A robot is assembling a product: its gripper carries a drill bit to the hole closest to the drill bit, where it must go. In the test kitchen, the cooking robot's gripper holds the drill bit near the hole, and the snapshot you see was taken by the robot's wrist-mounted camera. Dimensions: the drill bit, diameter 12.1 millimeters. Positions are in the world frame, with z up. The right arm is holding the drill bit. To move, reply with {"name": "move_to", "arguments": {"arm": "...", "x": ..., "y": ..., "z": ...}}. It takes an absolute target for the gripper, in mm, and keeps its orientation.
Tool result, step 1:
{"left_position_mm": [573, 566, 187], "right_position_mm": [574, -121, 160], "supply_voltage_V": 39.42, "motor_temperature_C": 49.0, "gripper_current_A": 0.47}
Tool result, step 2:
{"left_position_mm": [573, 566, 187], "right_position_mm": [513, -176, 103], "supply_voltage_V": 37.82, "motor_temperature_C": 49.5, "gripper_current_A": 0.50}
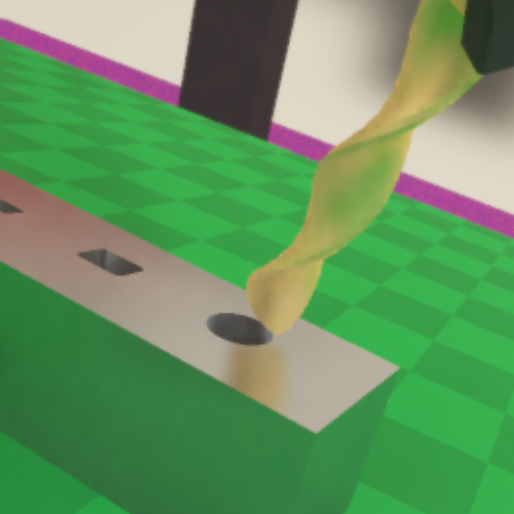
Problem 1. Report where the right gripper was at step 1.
[574, -121, 160]
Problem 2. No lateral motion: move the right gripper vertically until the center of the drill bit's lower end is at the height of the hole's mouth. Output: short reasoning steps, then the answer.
Now at [513, -176, 103]
Move by [0, 0, -4]
x: 513 + 0 = 513
y: -176 + 0 = -176
z: 103 - 4 = 99
=> {"name": "move_to", "arguments": {"arm": "right", "x": 513, "y": -176, "z": 99}}
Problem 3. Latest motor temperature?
49.5 C
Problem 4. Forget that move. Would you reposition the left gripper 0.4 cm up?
{"name": "move_to", "arguments": {"arm": "left", "x": 573, "y": 566, "z": 191}}
